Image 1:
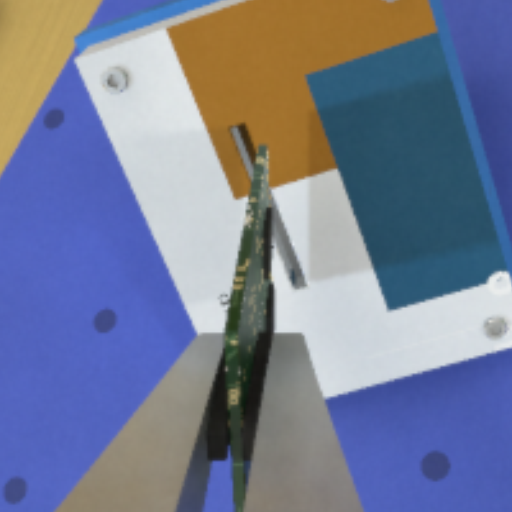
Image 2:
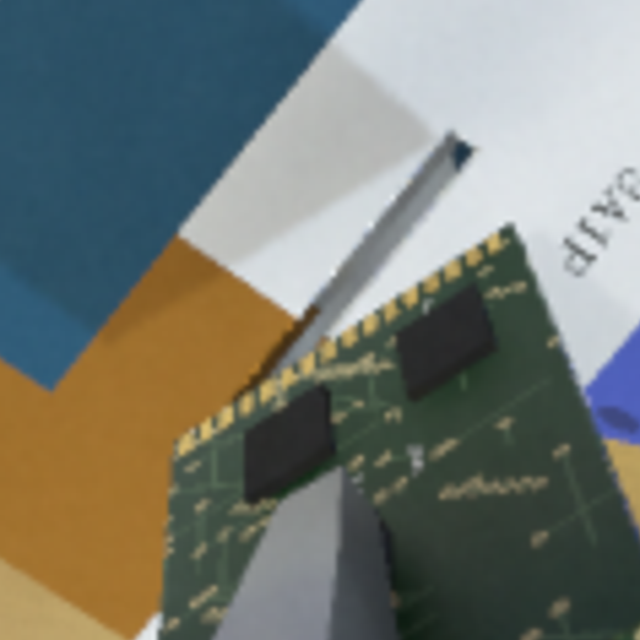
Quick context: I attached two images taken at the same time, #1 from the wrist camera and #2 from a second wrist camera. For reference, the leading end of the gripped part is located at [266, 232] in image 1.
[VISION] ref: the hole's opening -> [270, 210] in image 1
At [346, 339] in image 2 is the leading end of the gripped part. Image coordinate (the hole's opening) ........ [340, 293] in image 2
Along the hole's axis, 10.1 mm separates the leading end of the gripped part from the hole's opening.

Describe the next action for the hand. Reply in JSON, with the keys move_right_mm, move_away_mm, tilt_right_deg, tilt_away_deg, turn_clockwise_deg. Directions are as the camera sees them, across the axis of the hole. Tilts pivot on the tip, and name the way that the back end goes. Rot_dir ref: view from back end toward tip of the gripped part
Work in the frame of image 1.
{"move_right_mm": -0.1, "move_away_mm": -0.1, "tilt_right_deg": -2, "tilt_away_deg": -1, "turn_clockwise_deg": -19}
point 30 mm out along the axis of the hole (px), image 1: [255, 281]
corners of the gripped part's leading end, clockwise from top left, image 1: [258, 143], [267, 143], [273, 314], [264, 314]
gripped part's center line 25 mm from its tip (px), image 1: [257, 299]
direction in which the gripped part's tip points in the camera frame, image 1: [-0.01, -0.44, 0.90]
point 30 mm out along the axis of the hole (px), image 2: [358, 451]
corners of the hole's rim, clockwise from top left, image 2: [450, 132], [476, 151], [232, 450], [207, 432]
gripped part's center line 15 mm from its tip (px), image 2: [356, 412]
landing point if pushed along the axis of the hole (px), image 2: [341, 292]
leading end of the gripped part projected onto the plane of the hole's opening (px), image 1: [270, 211]
